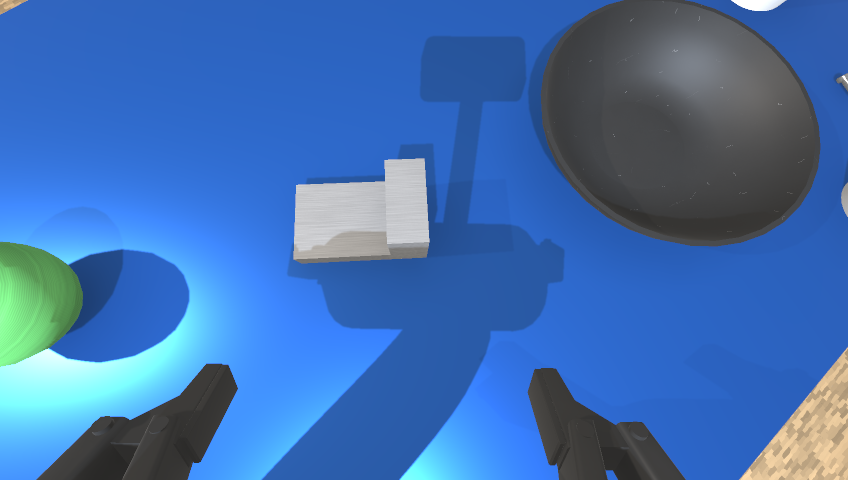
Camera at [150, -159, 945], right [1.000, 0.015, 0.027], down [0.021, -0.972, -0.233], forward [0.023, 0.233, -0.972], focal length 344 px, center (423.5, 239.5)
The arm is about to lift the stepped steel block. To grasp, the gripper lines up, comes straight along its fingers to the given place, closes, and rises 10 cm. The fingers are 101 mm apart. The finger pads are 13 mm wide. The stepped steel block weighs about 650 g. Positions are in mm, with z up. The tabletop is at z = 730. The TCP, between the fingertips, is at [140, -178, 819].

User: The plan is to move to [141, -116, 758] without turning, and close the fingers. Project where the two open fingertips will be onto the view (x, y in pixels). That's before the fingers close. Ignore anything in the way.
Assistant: [308, 239] and [490, 243]

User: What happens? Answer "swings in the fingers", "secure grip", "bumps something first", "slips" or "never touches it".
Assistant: secure grip

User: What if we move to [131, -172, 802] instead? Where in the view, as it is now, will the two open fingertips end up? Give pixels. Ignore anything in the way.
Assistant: [236, 353] and [493, 357]

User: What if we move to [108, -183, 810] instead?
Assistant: [154, 387] and [435, 390]
